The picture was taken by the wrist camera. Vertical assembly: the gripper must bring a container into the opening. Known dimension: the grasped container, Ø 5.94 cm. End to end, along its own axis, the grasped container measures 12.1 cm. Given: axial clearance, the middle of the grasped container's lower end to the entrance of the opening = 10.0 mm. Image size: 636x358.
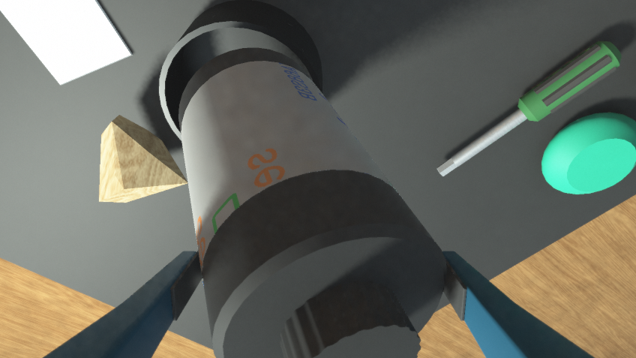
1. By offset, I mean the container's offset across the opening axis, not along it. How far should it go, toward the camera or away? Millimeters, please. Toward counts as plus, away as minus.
-1.9 mm
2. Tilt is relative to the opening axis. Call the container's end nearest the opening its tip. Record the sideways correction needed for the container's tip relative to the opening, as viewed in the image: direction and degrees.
Right, 17°
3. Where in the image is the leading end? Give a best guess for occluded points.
[250, 114]
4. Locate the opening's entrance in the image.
[241, 104]
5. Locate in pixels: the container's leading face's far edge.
[236, 168]
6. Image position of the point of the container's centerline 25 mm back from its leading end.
[263, 144]
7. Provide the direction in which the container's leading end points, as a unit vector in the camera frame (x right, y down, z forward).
[-0.31, -0.59, 0.75]
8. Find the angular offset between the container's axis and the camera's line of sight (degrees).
29
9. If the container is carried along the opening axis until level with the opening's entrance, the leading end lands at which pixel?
[253, 104]
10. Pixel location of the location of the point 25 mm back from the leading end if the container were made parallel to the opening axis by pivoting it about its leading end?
[242, 145]
